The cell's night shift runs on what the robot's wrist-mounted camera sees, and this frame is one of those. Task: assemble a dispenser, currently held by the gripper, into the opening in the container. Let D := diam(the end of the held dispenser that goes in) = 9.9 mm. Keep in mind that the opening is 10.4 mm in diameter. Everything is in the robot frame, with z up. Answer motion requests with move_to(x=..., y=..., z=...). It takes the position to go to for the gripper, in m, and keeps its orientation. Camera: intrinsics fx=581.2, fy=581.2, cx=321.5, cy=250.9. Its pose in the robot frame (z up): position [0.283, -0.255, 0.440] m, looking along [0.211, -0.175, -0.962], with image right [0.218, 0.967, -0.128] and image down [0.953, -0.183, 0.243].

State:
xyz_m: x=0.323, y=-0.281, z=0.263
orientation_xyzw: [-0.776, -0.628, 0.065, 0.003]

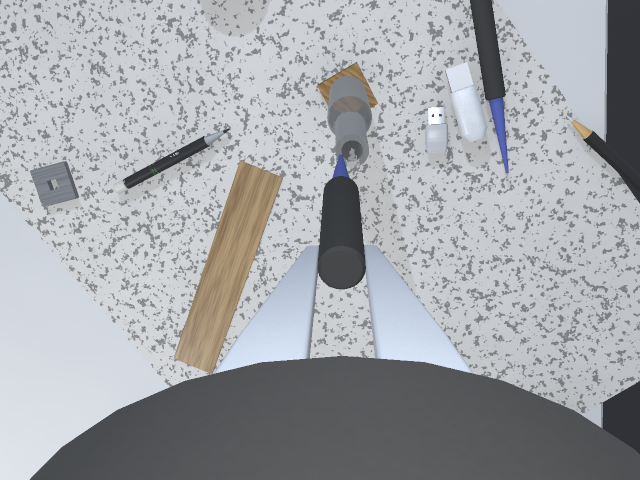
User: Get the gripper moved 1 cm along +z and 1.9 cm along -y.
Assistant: move_to(x=0.323, y=-0.300, z=0.273)

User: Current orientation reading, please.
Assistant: [-0.776, -0.628, 0.065, 0.003]

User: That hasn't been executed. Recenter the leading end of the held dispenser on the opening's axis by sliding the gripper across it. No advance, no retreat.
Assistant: move_to(x=0.323, y=-0.275, z=0.263)
